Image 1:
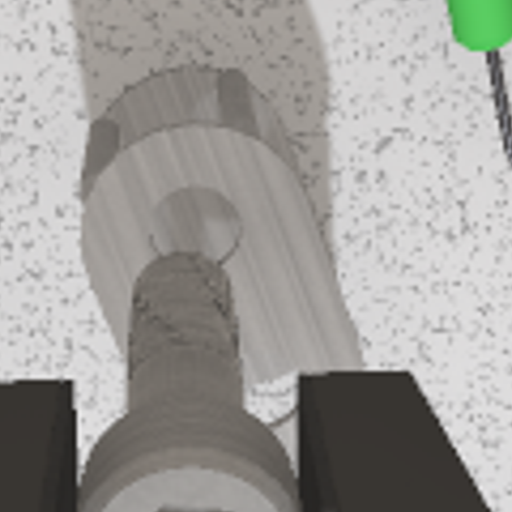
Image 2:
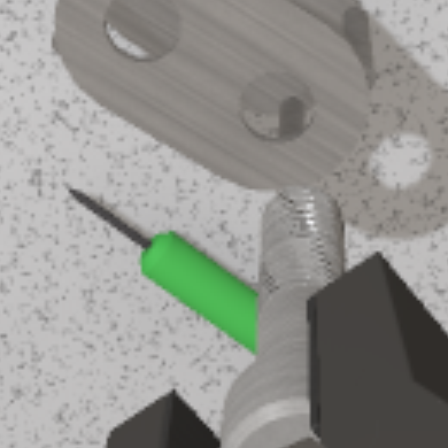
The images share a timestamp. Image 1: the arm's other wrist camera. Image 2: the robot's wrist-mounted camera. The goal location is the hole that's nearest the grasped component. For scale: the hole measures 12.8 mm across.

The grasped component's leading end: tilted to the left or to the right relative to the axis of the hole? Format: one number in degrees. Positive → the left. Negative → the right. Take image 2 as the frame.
+1
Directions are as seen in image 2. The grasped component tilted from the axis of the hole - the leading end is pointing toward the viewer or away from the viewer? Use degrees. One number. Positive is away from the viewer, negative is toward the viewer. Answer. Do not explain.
0
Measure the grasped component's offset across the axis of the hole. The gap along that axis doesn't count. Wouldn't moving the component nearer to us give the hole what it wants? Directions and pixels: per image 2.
Yes
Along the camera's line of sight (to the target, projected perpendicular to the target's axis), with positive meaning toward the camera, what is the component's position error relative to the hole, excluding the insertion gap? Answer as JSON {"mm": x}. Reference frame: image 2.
{"mm": -2}
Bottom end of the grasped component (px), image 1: (182, 298)
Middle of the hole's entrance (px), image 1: (194, 230)
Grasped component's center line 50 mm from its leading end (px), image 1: (187, 490)
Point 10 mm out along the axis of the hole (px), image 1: (196, 253)
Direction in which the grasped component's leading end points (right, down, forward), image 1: [0.02, -0.38, 0.93]
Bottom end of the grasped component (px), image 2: (302, 220)
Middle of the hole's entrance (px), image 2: (277, 107)
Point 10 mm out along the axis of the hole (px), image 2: (275, 129)
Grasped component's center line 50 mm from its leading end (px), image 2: (305, 414)
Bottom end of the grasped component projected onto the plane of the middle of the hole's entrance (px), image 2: (303, 120)
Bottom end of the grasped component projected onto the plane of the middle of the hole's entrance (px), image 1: (178, 200)
